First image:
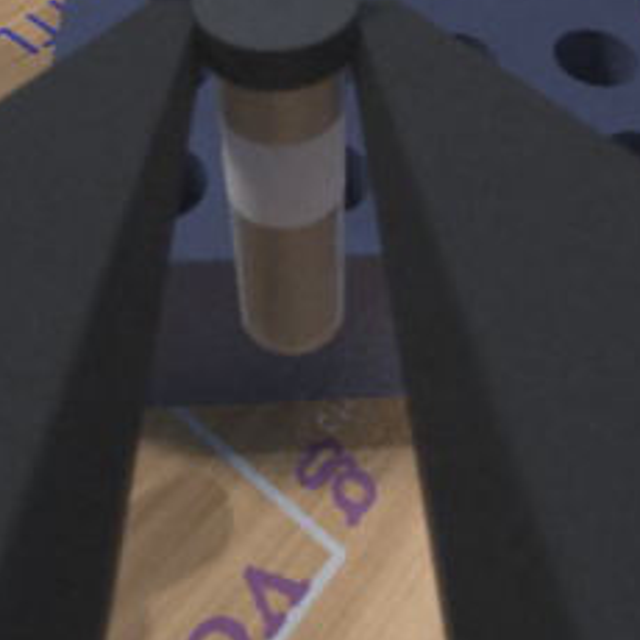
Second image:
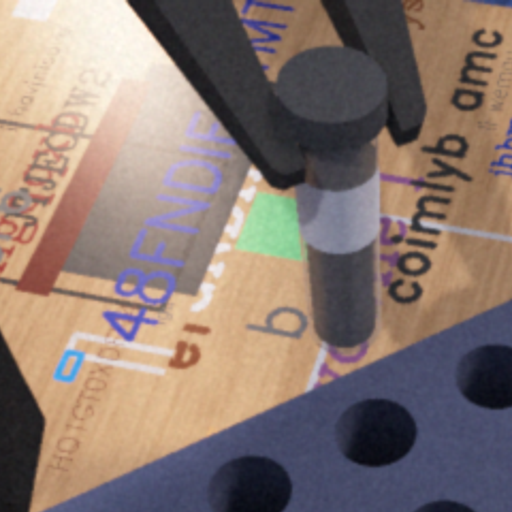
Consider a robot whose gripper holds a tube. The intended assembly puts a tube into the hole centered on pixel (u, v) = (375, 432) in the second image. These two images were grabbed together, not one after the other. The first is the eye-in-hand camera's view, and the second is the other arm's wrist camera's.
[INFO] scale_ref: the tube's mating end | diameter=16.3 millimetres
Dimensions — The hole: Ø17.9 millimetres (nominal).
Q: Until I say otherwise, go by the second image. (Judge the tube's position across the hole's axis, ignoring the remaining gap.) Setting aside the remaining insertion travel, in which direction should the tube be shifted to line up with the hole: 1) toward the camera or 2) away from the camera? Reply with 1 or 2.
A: 1
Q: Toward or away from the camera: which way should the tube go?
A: Toward the camera
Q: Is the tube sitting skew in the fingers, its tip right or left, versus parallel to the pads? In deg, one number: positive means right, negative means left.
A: -2
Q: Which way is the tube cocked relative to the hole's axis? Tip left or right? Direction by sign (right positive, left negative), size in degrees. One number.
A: -3
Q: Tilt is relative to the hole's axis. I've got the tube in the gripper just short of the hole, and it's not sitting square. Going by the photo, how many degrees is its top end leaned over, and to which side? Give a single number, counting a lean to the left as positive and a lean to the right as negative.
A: -3°
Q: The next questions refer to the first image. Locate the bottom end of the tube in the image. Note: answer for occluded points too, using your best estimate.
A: (292, 311)
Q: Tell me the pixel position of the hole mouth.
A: (323, 176)
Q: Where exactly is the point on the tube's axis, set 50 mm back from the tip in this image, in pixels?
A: (280, 87)
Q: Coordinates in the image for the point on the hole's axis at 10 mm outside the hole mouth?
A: (325, 140)
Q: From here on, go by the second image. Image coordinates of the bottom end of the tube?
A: (344, 328)
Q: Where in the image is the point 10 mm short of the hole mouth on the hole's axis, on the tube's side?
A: (372, 404)
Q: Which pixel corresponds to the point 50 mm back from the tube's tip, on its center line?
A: (335, 151)
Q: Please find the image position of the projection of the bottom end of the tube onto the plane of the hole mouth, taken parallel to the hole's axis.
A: (344, 329)
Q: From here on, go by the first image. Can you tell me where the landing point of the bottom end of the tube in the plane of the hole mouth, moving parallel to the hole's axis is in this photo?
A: (292, 313)
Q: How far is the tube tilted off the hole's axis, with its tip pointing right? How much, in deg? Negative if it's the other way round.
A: 2
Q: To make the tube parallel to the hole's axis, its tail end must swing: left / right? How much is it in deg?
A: Right, 2°
